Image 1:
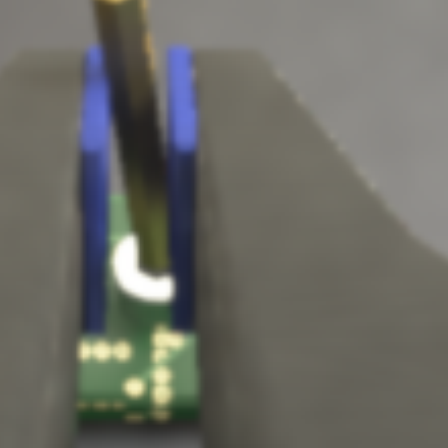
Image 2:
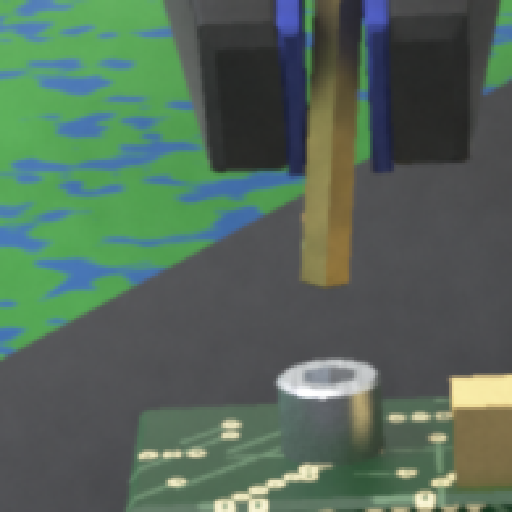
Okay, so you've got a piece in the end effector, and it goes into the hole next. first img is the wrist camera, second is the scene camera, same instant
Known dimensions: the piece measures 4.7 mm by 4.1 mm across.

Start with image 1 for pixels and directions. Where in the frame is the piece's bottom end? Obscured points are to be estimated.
[157, 254]
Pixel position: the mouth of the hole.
[155, 262]
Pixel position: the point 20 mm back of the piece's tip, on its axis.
[137, 124]
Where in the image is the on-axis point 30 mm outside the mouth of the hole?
[159, 93]
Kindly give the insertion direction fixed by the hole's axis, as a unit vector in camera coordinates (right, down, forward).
[0.00, 0.67, 0.75]
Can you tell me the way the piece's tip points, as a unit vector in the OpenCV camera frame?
[0.10, 0.73, 0.67]
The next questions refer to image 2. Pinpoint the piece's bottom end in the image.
[324, 279]
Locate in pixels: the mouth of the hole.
[329, 375]
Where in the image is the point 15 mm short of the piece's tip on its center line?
[333, 113]
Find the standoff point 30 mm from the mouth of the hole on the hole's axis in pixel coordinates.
[311, 29]
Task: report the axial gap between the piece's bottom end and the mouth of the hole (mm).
7.5
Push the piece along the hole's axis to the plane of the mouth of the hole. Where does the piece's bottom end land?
[328, 362]
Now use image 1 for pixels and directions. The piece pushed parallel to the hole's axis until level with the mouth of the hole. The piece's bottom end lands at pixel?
[156, 290]
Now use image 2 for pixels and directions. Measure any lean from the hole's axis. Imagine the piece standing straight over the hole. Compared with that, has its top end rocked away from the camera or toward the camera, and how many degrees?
Toward the camera, 6 degrees.
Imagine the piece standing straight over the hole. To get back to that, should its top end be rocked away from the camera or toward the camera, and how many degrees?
Away from the camera, 6 degrees.
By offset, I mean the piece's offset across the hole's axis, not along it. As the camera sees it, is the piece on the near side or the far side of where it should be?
the far side
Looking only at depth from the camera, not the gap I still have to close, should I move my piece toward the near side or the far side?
Toward the near side.
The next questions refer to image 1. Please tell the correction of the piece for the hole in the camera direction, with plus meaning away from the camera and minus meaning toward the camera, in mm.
+3.5 mm
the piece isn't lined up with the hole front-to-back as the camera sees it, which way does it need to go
back, away from the camera
